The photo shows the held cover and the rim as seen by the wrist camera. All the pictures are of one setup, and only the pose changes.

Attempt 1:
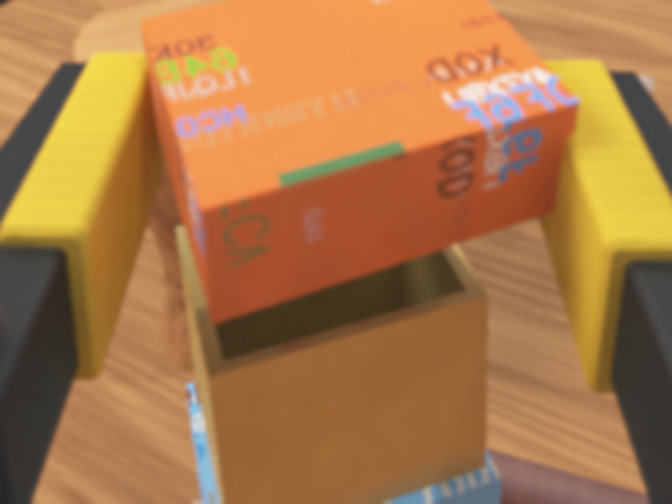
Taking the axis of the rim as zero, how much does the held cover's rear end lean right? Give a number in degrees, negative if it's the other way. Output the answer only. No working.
1.9
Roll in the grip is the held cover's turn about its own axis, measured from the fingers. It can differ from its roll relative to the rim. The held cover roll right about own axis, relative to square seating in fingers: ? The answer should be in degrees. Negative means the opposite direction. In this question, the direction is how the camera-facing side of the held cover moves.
21.9
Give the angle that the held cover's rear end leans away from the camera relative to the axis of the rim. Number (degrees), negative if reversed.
-6.8
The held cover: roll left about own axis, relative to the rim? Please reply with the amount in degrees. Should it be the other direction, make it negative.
-3.0
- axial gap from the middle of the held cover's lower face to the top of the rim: 12.1 mm

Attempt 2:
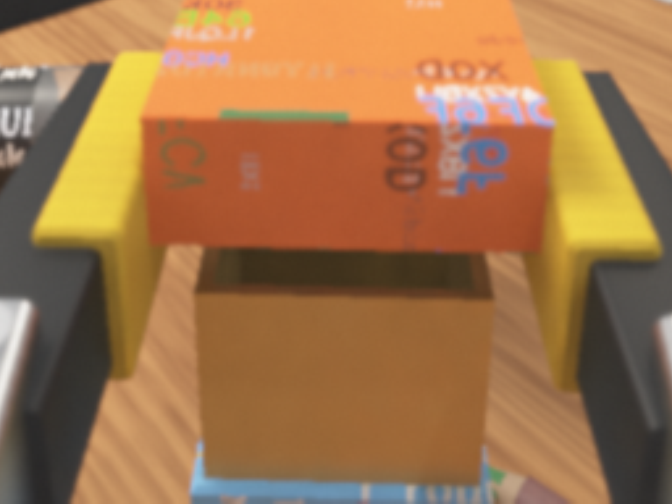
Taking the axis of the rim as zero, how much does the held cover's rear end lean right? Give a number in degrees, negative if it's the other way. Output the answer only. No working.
0.0
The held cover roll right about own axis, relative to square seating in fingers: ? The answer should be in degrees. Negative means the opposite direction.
0.0
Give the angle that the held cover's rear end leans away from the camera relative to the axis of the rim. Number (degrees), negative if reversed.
0.0
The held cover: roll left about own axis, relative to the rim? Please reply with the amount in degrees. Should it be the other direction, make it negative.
0.0
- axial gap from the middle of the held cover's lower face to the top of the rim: 8.2 mm

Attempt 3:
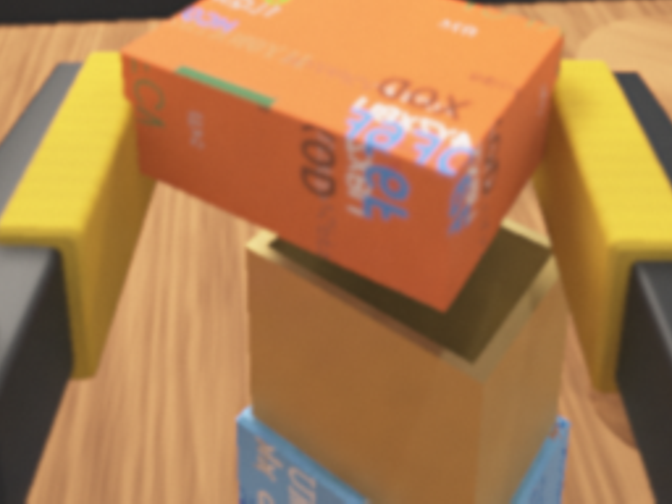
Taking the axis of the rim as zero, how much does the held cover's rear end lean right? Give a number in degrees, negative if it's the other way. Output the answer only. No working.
0.0
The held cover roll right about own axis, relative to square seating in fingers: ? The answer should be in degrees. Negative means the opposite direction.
-30.5
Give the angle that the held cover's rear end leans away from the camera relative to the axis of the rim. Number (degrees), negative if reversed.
0.0
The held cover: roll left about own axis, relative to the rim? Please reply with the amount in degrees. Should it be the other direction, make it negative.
-5.2
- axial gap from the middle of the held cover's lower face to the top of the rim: 11.9 mm

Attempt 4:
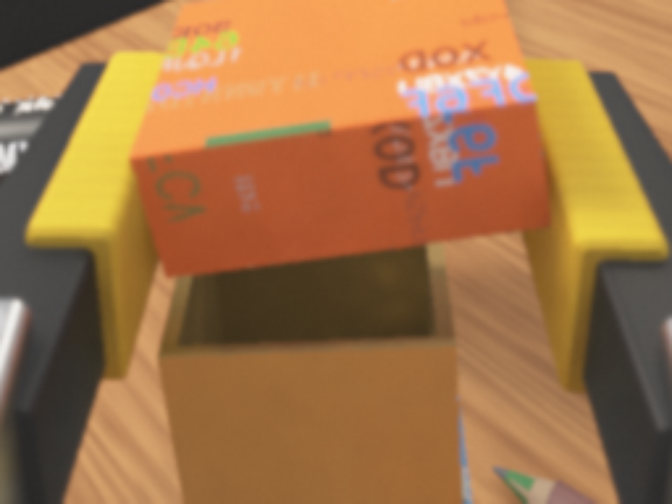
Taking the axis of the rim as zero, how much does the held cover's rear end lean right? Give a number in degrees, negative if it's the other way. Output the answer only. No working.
-6.2
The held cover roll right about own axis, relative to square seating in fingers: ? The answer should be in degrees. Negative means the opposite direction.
0.1
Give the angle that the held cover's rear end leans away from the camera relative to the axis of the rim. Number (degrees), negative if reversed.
-0.2
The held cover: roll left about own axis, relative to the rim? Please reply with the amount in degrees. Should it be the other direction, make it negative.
0.0
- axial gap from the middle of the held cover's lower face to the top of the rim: 12.8 mm

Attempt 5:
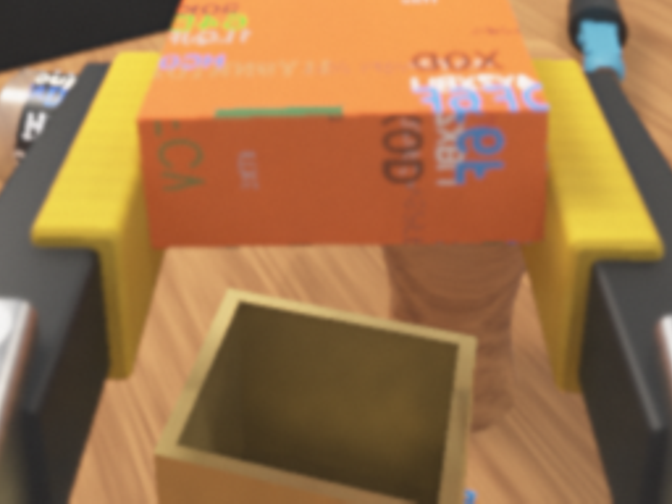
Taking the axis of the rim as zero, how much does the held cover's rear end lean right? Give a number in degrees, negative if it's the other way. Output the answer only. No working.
-2.7
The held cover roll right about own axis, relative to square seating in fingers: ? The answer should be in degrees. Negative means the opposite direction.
0.0
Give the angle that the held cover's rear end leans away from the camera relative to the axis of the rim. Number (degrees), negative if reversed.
1.9
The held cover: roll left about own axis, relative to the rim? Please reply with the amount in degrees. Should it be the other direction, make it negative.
-12.4
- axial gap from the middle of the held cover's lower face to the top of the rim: 22.6 mm

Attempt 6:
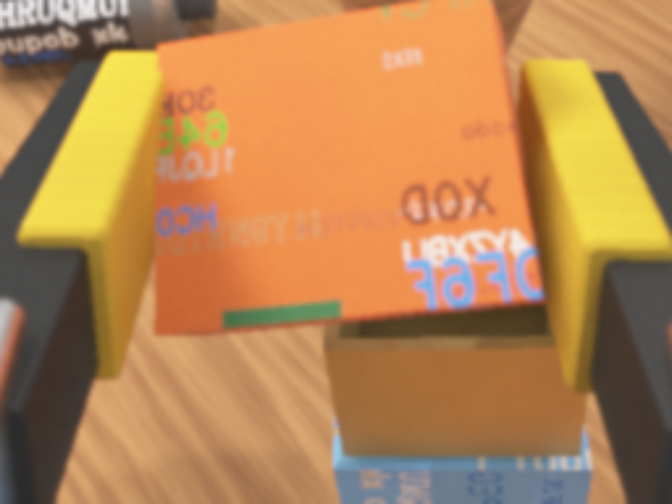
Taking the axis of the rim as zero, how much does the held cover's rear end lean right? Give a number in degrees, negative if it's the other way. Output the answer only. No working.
-10.5
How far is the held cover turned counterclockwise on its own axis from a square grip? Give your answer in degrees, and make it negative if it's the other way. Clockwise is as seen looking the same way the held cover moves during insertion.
6.0
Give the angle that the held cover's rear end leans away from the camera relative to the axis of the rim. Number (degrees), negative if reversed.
-28.7
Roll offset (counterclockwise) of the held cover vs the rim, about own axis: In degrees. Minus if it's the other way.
1.6
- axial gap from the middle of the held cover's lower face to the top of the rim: 16.4 mm

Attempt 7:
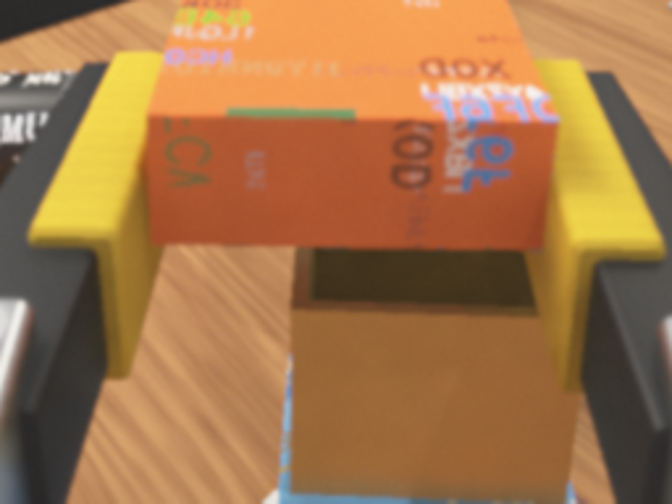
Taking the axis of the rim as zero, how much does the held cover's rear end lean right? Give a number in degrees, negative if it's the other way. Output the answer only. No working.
0.7
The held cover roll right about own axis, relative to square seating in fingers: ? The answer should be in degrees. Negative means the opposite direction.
2.2
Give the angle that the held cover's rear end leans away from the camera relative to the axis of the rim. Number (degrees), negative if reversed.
0.3
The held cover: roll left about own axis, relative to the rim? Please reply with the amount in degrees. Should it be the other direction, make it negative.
-2.2
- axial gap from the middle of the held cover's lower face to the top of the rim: 10.1 mm

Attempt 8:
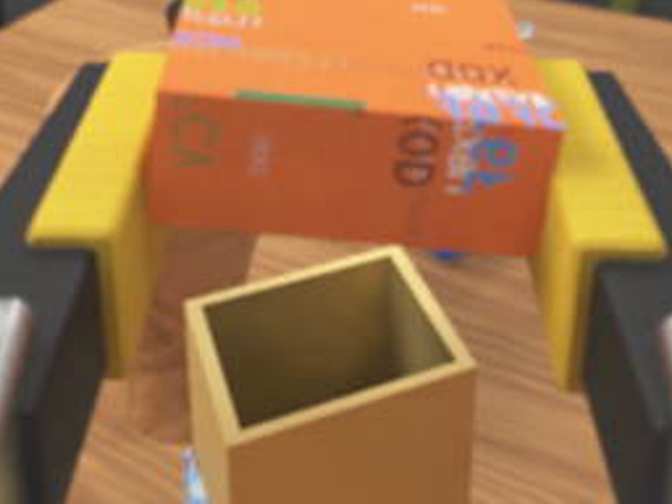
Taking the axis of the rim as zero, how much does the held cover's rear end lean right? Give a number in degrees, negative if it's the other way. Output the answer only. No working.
6.9
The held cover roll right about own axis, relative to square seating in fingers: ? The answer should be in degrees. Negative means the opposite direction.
2.1
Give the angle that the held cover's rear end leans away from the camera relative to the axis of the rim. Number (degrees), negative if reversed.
0.5
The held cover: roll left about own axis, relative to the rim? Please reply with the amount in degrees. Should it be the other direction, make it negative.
19.7
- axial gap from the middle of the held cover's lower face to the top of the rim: 27.8 mm
